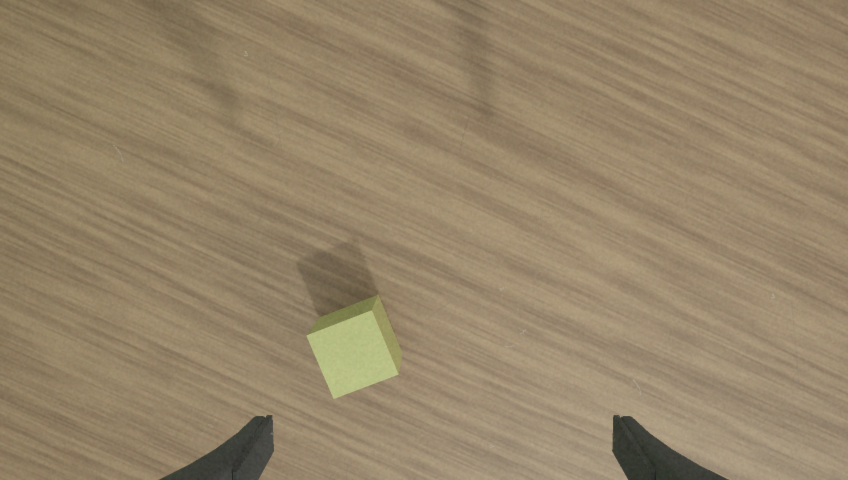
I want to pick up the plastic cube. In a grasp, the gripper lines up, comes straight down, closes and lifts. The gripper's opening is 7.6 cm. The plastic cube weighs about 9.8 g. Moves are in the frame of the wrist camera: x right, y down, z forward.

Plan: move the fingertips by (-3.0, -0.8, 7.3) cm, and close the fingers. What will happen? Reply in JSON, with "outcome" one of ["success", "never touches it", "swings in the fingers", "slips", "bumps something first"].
{"outcome": "success"}

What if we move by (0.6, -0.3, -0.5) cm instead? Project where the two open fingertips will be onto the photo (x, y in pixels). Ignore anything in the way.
(295, 426) and (646, 426)

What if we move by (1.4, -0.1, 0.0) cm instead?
(336, 428) and (676, 428)

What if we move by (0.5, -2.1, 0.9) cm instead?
(301, 333) and (622, 332)

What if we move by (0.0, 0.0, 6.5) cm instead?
(319, 375) and (557, 375)
